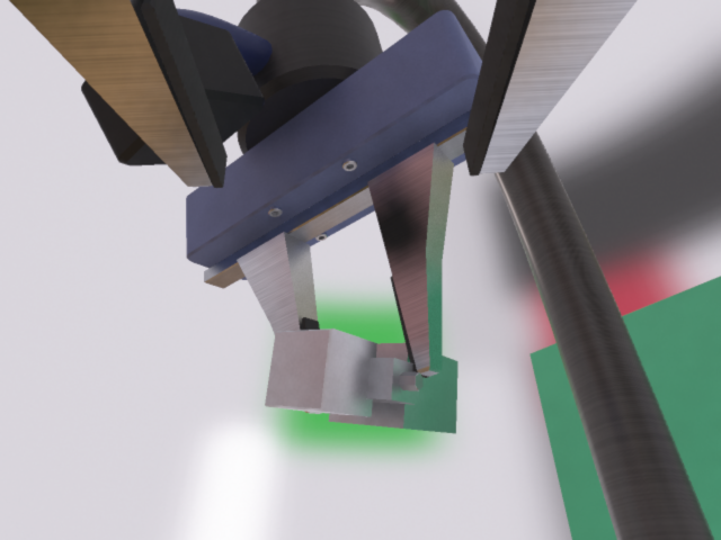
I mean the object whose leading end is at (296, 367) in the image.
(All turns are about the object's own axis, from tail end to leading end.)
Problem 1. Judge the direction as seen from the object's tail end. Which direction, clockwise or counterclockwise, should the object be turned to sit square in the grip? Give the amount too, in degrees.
18° clockwise
